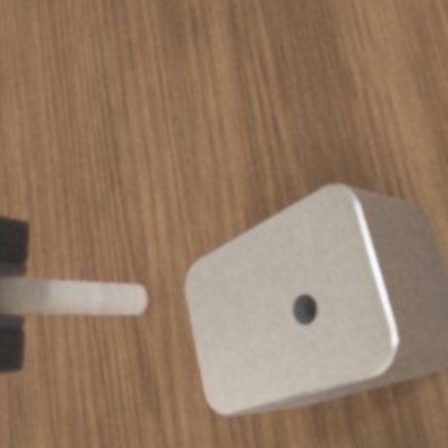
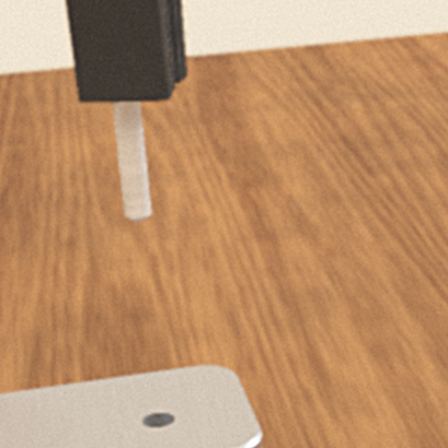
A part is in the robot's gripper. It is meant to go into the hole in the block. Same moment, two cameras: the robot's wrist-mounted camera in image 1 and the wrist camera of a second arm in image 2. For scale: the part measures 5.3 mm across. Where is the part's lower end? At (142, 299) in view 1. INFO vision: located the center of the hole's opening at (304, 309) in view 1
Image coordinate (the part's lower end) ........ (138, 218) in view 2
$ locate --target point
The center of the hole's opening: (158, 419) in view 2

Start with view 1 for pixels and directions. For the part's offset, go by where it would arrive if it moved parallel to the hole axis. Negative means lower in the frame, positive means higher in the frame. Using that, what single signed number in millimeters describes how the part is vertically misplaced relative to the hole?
+0.8 mm
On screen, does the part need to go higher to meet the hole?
No
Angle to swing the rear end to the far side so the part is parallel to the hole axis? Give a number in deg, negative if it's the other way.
0
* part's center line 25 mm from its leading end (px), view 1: (3, 294)
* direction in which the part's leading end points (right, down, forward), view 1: [0.75, 0.05, 0.66]
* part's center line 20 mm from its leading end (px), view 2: (128, 120)
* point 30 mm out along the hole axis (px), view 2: (144, 287)
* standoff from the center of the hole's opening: 44.5 mm
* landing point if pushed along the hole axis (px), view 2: (159, 418)
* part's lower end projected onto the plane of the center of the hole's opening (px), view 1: (305, 305)
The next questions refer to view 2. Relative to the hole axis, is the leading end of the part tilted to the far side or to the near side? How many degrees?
0°
